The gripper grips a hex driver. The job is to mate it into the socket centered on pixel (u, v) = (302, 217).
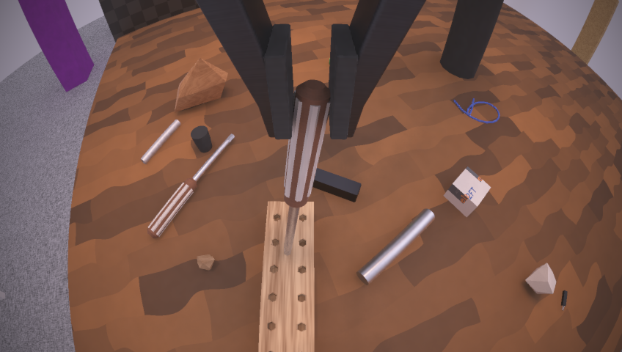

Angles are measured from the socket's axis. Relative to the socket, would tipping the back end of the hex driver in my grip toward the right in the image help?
No
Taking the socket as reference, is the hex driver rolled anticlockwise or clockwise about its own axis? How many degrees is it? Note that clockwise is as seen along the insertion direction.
Hard to tell from this view: probably between 8.0 deg clockwise and 27.0 deg anticlockwise. I'd look again from closer, or from another side.
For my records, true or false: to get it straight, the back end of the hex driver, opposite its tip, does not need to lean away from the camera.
True
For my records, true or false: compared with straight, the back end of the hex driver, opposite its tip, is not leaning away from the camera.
False
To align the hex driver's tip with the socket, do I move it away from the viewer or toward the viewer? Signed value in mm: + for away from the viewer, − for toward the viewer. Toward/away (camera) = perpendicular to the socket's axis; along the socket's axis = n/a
29
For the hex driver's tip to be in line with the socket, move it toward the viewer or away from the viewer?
Away
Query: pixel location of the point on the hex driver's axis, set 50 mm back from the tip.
x=292, y=219
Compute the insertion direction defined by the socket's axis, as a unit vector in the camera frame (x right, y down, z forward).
[0.00, 0.56, 0.83]
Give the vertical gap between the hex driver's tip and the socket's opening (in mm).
1 mm
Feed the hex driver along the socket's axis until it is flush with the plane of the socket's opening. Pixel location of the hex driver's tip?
x=287, y=252
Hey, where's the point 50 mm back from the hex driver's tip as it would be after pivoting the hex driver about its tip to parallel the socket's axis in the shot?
x=280, y=227
